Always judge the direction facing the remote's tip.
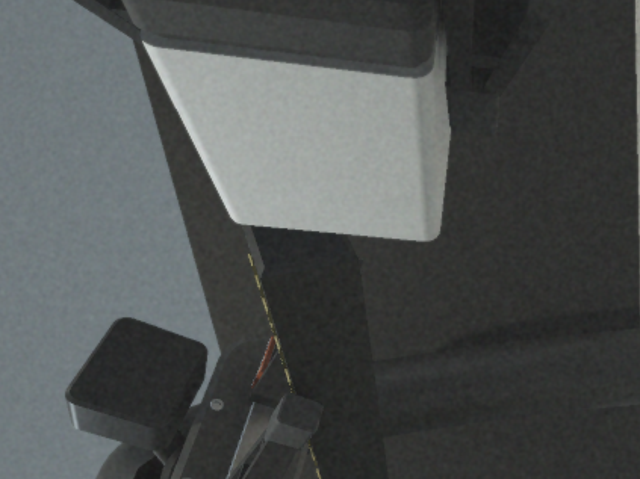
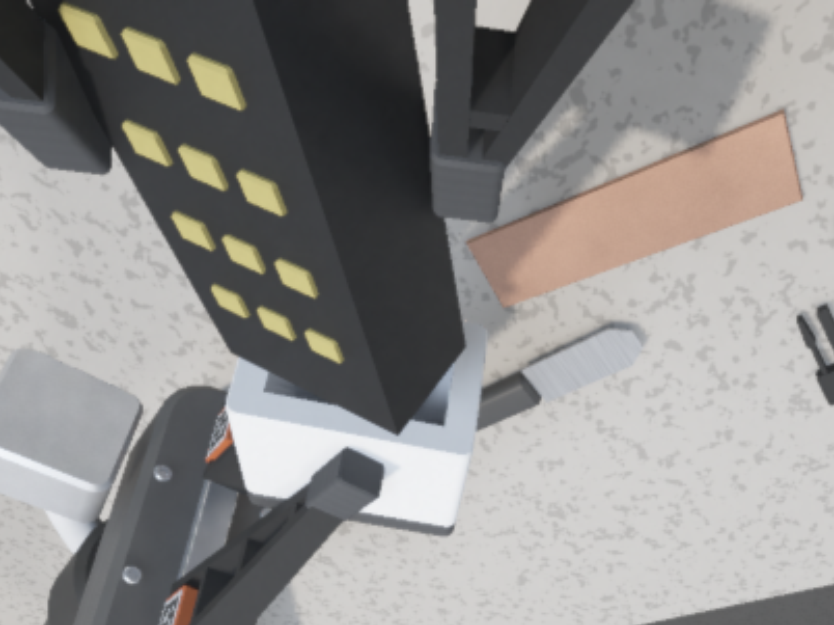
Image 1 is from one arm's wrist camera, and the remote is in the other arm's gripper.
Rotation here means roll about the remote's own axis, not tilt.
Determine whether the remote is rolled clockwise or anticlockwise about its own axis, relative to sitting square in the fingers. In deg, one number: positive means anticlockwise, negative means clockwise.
29
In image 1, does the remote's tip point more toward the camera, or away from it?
Toward
